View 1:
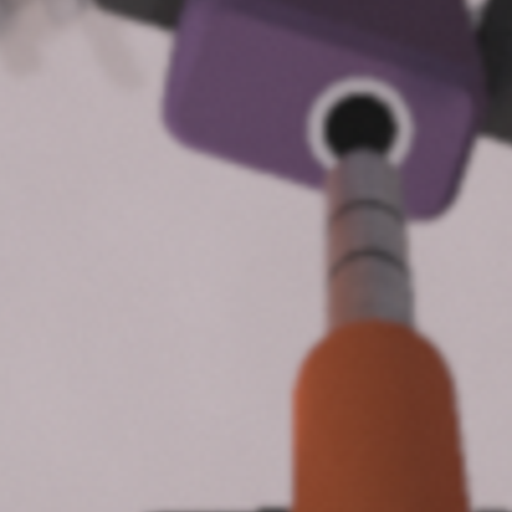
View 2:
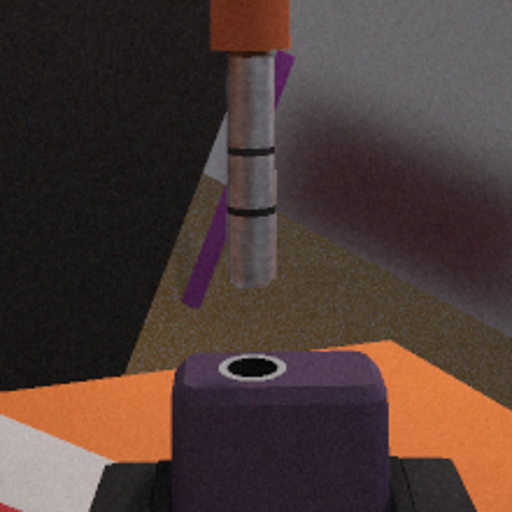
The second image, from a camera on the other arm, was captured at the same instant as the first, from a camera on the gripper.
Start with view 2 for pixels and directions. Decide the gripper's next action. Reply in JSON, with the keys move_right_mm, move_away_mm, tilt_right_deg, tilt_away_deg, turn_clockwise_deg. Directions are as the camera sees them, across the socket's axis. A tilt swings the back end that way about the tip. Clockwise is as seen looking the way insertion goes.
{"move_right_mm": 0.0, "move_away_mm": 0.0, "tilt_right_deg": 0, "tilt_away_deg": 0, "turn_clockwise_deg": 0}
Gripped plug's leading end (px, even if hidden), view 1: [363, 185]
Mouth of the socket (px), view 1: [360, 129]
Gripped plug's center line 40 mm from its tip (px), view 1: [379, 494]
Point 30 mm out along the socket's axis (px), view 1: [370, 316]
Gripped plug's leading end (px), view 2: [251, 283]
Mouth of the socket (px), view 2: [252, 367]
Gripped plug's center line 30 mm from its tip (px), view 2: [250, 49]
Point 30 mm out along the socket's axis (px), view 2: [250, 127]
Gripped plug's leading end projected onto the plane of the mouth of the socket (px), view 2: [252, 367]
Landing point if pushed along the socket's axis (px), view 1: [360, 129]
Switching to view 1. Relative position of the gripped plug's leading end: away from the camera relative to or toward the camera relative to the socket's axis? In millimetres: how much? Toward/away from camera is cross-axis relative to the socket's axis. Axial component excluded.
0.0 mm
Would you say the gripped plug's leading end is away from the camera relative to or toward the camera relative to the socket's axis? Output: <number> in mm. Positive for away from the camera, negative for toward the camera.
0.0
